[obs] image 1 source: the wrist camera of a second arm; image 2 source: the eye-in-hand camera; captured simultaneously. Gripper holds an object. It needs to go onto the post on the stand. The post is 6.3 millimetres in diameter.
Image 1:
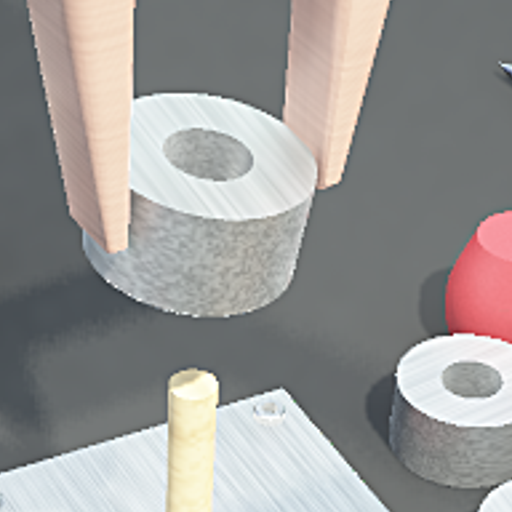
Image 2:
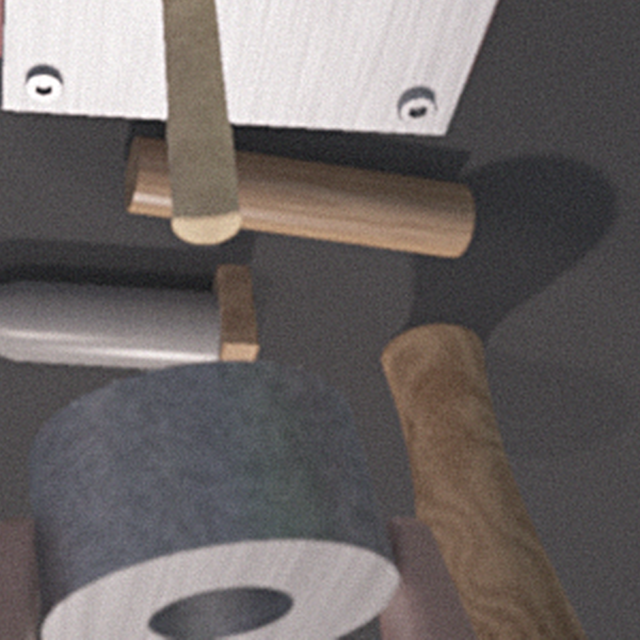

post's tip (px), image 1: (193, 384)
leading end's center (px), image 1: (187, 252)
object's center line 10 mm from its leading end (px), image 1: (202, 180)
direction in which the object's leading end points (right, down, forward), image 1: [-0.15, 0.66, 0.74]
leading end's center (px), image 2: (189, 442)
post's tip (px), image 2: (206, 221)
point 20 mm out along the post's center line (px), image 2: (221, 410)
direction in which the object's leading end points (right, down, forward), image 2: [-0.11, -0.74, 0.66]
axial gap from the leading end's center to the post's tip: 22 mm
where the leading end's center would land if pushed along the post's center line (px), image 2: (177, 233)
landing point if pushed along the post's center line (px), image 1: (182, 398)
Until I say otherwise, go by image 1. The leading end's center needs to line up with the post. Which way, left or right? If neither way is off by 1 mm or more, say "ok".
right
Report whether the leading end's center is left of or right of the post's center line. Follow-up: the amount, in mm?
1 mm left
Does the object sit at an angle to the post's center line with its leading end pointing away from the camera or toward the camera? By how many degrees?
0°
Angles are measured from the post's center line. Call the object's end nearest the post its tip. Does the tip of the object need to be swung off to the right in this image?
Yes.
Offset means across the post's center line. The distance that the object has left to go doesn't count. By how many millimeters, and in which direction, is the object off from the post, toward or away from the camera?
3 mm toward the camera
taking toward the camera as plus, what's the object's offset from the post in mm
+3 mm
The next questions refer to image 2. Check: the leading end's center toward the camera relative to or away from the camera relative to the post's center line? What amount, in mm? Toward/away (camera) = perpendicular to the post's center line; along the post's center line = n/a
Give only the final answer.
1 mm away
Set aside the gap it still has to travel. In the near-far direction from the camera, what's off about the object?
It's too far from the camera.
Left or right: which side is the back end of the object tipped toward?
Right
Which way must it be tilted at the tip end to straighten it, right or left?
right
